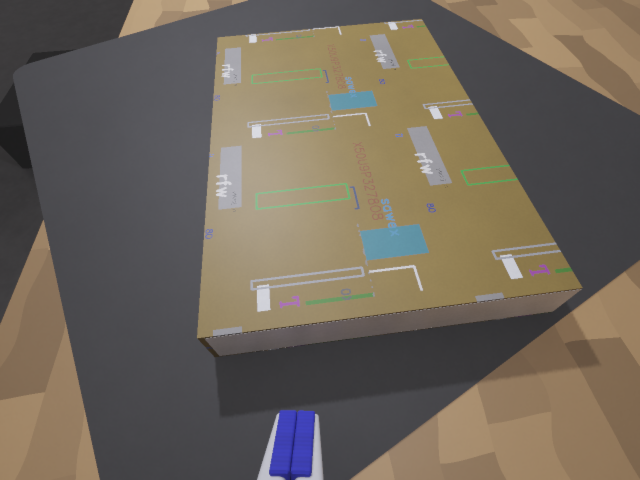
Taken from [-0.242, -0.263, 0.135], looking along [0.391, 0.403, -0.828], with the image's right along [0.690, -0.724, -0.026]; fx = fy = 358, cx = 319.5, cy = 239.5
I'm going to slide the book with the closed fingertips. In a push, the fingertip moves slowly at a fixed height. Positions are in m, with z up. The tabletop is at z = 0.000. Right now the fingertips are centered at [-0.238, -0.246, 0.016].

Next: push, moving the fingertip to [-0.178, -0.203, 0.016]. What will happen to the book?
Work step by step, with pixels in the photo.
The push goes from [298, 427] to [328, 227].
In the photo, it goes mostly up.
The center of mass is at [345, 143]. Projected to the push's height, it's at [346, 135].
The push's line passes through the center of mass.
Pushing up, through the center of mass, slides it with almost no turn.
Answer: It slides along with almost no turn.
